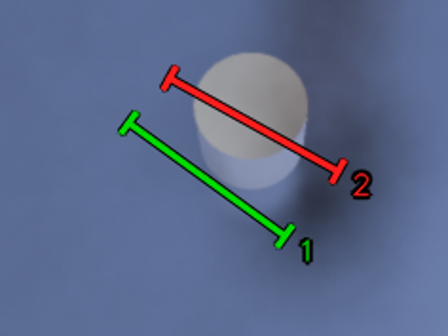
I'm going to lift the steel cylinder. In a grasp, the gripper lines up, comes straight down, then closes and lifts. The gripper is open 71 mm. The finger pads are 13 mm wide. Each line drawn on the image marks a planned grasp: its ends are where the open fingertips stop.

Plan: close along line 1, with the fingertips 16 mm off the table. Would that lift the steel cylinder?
No
